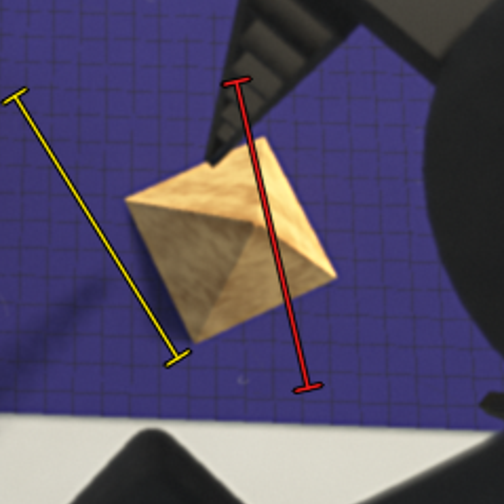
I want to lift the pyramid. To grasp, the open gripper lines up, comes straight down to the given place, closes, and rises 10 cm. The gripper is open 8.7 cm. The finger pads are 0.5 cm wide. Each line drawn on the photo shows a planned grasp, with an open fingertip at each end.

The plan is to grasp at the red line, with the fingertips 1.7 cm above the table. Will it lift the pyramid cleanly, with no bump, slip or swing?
No.
